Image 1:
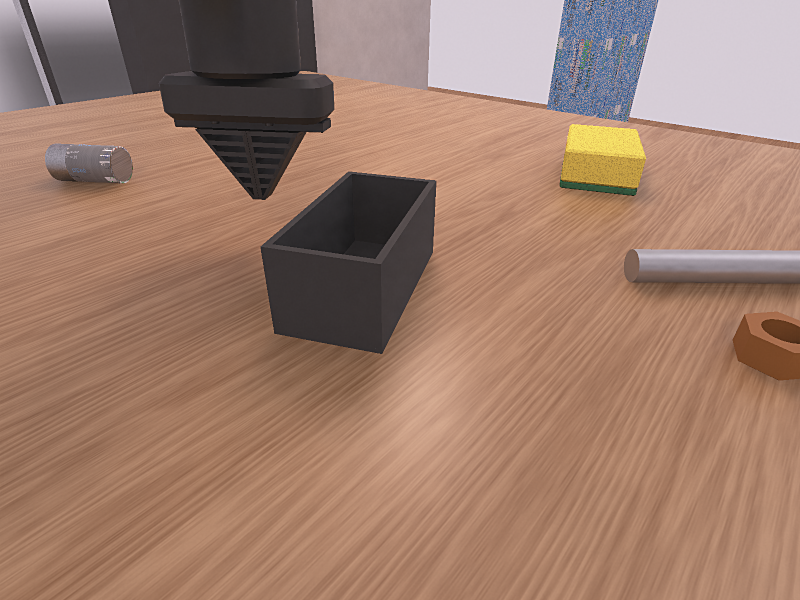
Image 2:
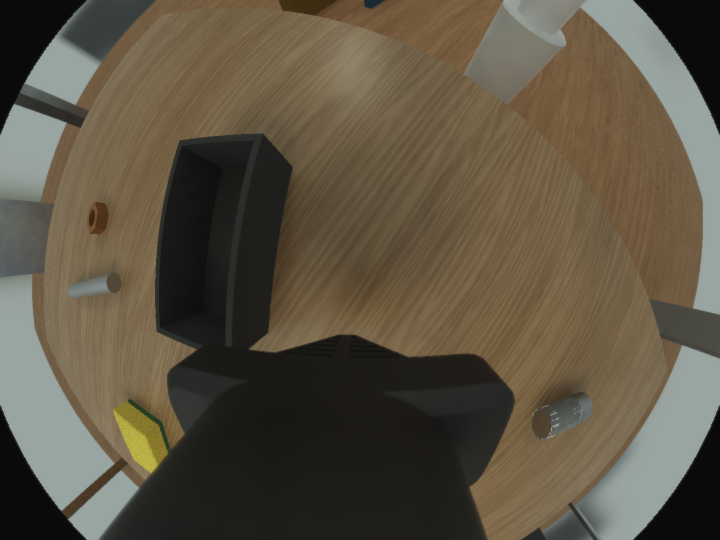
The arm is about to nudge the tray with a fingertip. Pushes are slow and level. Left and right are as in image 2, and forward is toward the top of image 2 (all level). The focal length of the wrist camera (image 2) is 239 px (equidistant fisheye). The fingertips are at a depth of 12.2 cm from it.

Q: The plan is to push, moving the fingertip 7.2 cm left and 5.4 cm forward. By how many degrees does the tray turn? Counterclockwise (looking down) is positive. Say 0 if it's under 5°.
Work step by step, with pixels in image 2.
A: The push goes from (347, 345) to (221, 246).
In image 2, it goes mostly left.
The center of mass is at (223, 243). Projected to the push's height, it's at (211, 243).
The push's line passes through the center of mass.
Pushing left, through the center of mass, slides it with almost no turn.
Answer: 0

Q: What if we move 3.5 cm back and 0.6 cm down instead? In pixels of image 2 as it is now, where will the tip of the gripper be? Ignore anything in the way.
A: (349, 393)
